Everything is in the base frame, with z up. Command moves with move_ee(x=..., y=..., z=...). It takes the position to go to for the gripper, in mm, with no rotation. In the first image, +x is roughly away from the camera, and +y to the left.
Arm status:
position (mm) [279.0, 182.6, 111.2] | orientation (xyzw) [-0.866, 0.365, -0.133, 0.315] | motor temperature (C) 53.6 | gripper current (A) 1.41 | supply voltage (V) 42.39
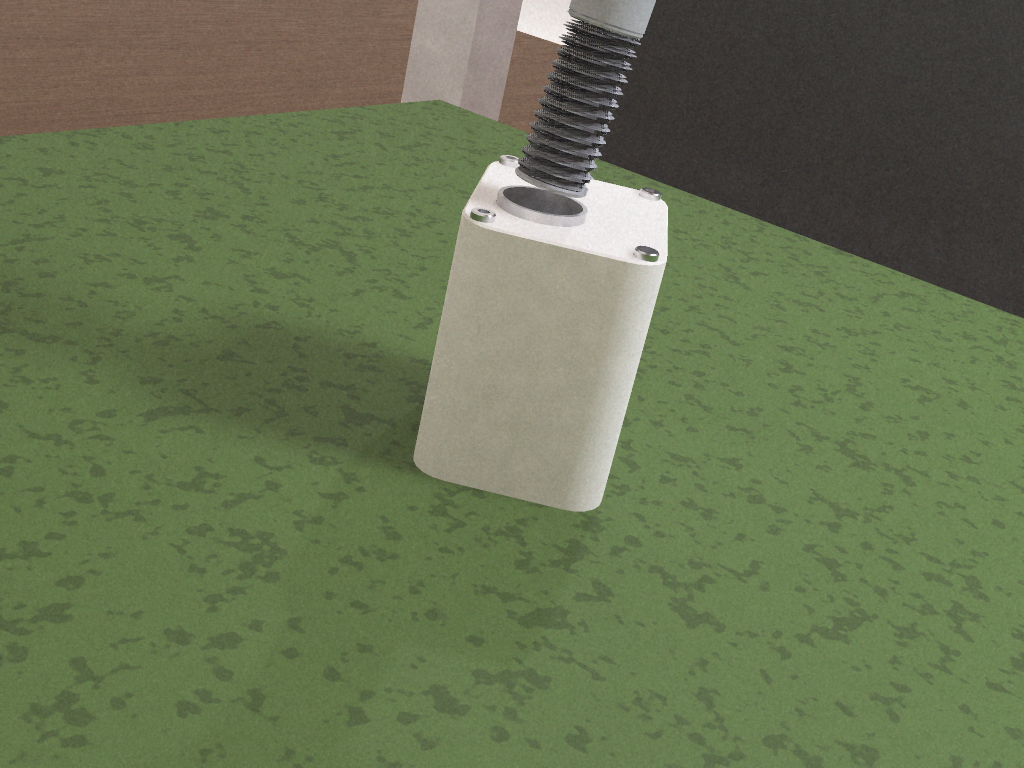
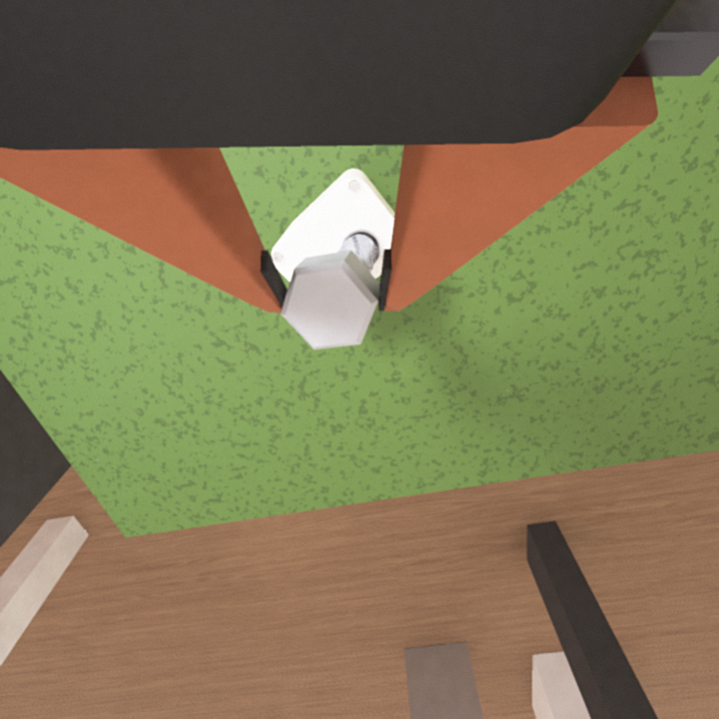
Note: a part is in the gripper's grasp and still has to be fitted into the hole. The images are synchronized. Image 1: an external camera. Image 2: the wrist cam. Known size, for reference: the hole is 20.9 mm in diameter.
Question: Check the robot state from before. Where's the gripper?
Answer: [279.0, 182.6, 111.2]
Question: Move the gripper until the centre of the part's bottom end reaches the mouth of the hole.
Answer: move_ee(x=278.2, y=183.5, z=107.0)
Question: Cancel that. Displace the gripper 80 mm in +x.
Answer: move_ee(x=359.0, y=182.6, z=111.2)
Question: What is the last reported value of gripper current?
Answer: 1.41 A
